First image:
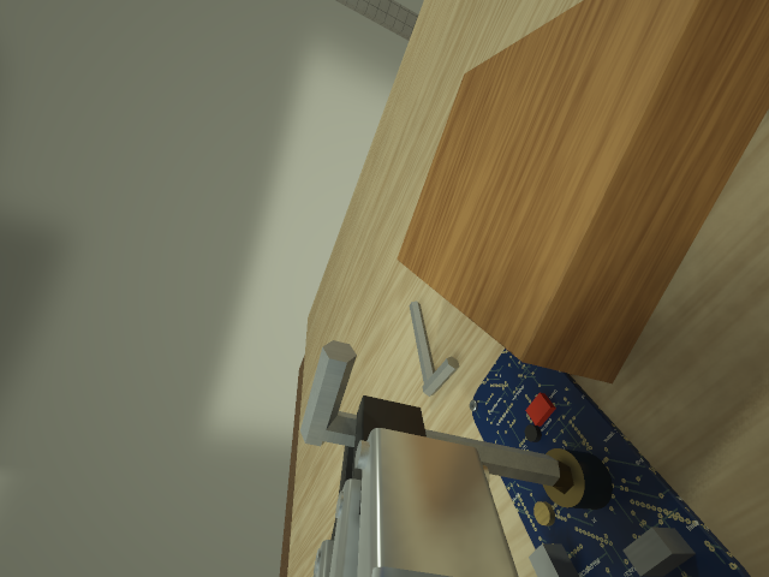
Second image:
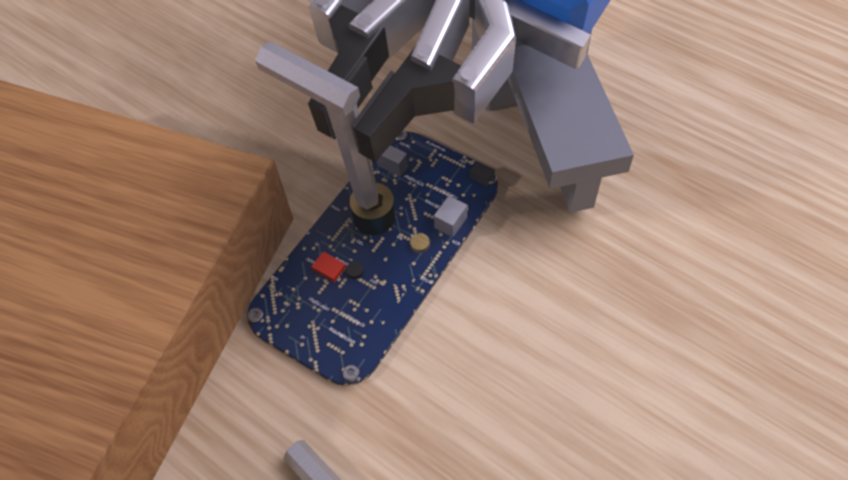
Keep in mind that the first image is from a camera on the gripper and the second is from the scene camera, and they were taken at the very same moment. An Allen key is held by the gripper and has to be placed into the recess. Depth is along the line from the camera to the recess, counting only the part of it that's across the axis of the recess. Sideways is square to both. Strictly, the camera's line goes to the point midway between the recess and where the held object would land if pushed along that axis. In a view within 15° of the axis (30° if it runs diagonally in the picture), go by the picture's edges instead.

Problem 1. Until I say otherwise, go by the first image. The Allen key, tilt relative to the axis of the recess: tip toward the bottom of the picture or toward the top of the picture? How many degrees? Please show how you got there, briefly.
Tip at x=552, y=470
50 mm back along its center line: x=397, y=439
If it were straight, that would be at x=407, y=453
The difference has a component of 14.2 px toward the top of the picture
At about 3.99 px/mm, that's 14.2 / 3.99 = 3.6 mm
Its tail end leans asin(3.6 / 50) = 4° that way, so its tip points toward the bottom of the picture
=> 4 degrees down

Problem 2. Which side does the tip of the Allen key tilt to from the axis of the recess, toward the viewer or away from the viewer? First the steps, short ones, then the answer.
If it were straight, the Allen key would be seen about 43° from end-on
It's seen about 53° from end-on
Its tail end leans 53 - 43 = 10° away from the viewer, so its tip points toward the viewer
=> toward

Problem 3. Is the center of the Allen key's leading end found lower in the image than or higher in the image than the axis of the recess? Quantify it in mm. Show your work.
Tip at x=552, y=470, recess at x=560, y=476
Gap along the axis ≈ 2.6 mm
Pushed straight in, it lands at x=558, y=471
Its miss has a component of 5.2 px toward the top of the picture
Scale that way ≈ 3.67 px/mm
Offset = 5.2 / 3.67 = 1.4 mm
=> 1.4 mm higher
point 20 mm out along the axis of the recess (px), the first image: x=508, y=471
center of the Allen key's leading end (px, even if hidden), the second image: x=367, y=199
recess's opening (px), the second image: x=371, y=200
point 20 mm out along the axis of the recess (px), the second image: x=366, y=168
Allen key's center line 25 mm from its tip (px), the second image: x=359, y=169
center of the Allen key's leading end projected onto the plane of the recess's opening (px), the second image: x=368, y=203
